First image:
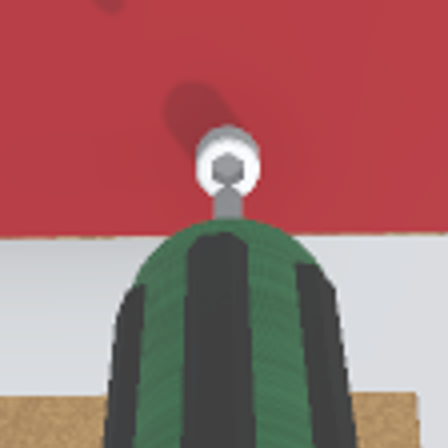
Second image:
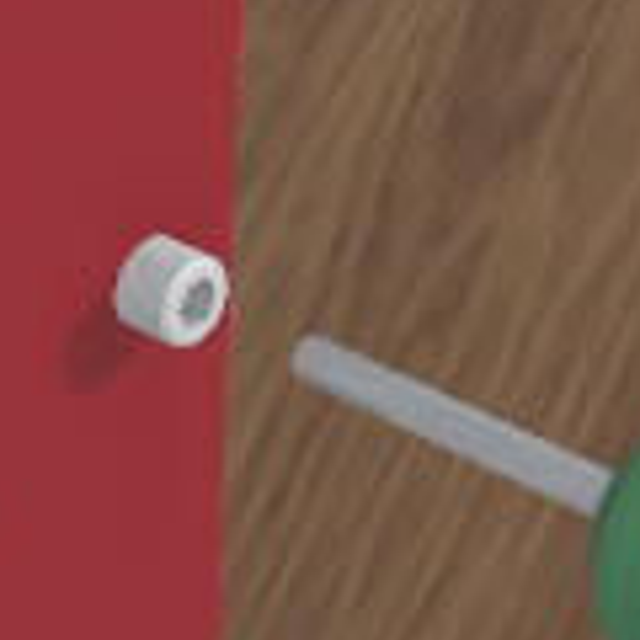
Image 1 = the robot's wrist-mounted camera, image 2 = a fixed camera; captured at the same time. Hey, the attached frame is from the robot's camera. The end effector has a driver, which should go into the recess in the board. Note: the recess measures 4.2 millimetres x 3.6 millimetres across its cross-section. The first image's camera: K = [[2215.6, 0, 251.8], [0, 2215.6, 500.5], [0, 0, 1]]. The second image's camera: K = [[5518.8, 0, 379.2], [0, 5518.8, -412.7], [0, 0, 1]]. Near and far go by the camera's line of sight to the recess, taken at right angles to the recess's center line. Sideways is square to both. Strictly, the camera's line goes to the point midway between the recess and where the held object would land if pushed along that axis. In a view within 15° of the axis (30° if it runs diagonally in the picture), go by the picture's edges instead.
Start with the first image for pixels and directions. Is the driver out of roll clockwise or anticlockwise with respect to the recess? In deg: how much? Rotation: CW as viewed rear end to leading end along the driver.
Unclear from this view: probably between 18 deg clockwise and 14 deg anticlockwise. A closer look or another angle would help.
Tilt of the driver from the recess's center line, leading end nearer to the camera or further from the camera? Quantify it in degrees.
0 deg
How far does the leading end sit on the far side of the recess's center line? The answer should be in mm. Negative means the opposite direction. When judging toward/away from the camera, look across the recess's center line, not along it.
0
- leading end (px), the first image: [228, 199]
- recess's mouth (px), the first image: [227, 170]
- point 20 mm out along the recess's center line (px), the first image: [228, 226]
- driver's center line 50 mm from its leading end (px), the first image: [232, 377]
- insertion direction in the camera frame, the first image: [-0.01, -0.43, 0.90]
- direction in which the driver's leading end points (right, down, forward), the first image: [-0.02, -0.43, 0.90]
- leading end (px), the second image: [303, 354]
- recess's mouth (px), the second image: [197, 304]
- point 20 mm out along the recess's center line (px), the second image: [399, 400]
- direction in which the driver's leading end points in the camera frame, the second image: [-0.75, -0.26, 0.61]
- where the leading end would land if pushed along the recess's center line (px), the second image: [197, 304]
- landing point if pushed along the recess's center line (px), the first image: [227, 170]
